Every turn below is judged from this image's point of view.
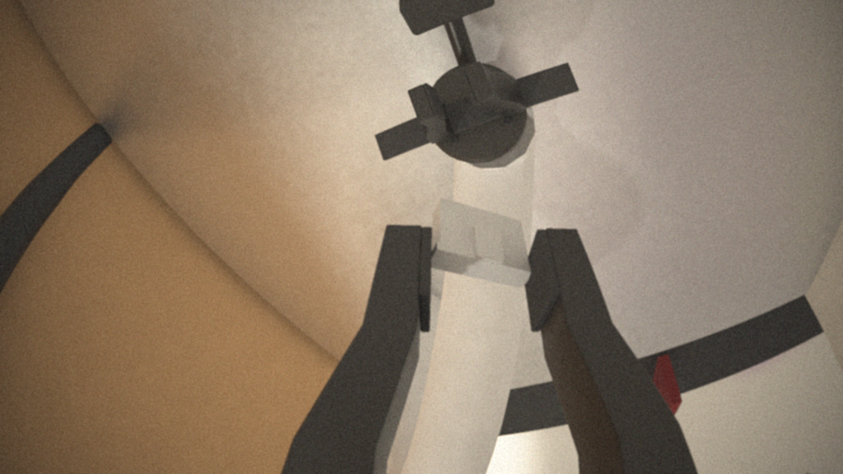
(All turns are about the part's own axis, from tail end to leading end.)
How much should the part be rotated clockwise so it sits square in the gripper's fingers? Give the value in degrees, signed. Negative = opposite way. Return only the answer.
-19
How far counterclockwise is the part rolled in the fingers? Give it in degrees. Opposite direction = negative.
-19
